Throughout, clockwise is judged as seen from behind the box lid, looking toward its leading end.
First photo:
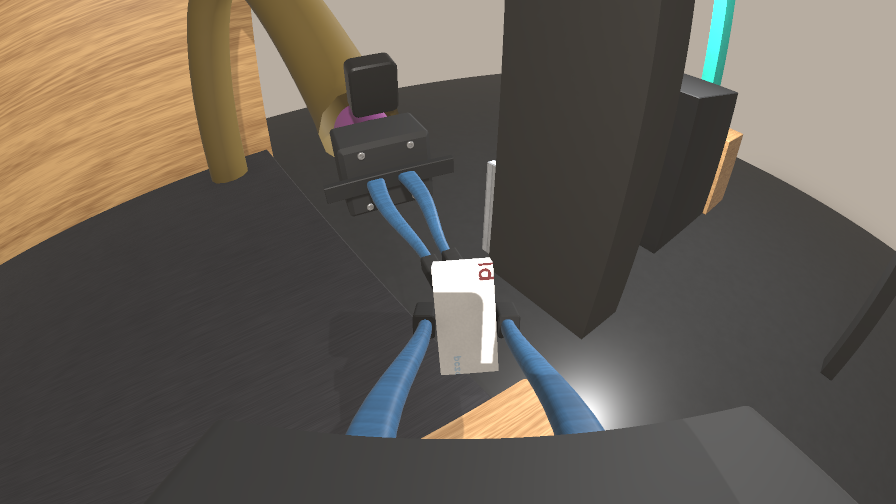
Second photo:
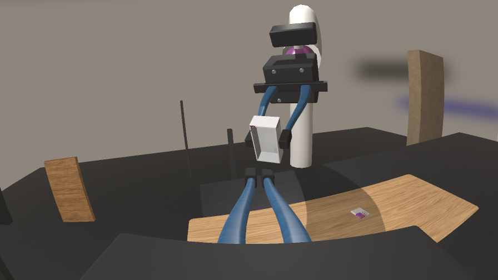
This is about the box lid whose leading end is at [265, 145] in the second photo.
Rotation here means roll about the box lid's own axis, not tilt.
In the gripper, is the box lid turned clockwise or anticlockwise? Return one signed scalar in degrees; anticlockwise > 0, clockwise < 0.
4.4
